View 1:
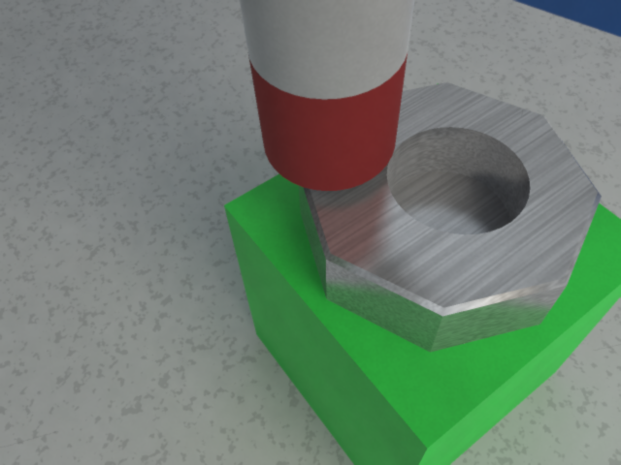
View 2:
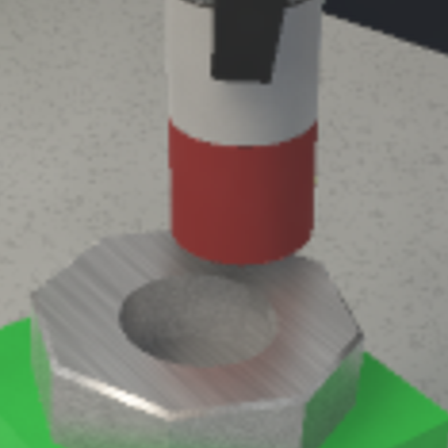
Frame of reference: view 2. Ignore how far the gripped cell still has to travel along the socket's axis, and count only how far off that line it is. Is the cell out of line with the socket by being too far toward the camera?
No

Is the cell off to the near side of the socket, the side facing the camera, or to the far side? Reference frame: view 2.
far

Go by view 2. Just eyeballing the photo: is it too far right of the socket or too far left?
It's too far right.

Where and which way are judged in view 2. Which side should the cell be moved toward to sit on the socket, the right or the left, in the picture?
left

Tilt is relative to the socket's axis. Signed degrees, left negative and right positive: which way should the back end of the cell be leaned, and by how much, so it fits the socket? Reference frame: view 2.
+3°

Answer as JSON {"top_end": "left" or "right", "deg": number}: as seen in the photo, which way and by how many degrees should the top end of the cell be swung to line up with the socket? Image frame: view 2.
{"top_end": "right", "deg": 3}
